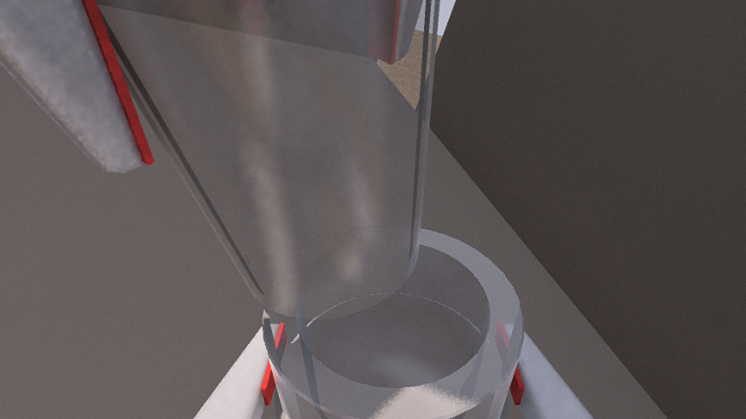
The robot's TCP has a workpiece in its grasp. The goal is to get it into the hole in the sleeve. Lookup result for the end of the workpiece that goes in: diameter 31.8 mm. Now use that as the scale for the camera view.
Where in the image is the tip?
x=332, y=250
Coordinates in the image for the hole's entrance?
x=392, y=301
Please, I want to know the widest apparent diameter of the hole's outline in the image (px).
194 px
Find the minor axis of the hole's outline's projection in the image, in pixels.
146 px
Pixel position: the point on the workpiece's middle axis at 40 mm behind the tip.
x=278, y=12
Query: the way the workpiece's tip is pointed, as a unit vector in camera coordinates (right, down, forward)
[0.09, 0.77, 0.63]
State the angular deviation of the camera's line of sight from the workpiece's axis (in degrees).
50°
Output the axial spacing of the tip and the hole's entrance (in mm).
7 mm
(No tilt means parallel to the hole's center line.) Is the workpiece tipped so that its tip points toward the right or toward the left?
Its tip points toward the right.
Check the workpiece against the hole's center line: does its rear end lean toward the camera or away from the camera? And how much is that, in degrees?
toward, 1°
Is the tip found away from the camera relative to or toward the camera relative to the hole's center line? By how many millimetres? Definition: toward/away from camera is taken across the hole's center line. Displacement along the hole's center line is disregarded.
away, 7 mm
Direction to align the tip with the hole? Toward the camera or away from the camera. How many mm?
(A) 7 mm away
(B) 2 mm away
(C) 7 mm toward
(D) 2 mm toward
C
